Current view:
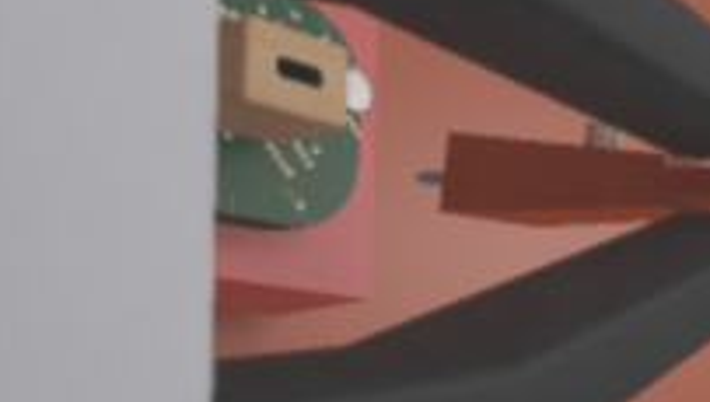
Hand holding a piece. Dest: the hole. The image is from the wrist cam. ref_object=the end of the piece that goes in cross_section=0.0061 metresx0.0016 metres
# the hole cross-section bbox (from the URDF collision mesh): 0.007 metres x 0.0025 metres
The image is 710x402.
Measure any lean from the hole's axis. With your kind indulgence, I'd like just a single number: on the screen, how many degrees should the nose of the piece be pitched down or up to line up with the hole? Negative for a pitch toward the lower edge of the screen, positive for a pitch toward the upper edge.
-10°
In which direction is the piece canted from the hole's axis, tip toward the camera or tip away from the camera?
away
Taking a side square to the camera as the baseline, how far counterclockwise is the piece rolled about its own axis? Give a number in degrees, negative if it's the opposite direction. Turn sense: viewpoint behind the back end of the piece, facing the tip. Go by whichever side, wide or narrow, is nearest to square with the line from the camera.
-7
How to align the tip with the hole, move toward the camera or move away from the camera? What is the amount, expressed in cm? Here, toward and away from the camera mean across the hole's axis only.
toward, 0.54 cm
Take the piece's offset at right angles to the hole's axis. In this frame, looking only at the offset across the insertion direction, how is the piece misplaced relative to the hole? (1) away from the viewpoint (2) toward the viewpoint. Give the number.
1
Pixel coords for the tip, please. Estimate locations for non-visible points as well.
(429, 179)
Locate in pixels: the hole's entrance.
(300, 72)
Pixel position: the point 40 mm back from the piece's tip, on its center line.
(661, 186)
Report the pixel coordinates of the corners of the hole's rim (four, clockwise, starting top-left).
(278, 56), (322, 71), (321, 87), (277, 74)
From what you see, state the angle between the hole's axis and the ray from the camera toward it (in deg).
44°
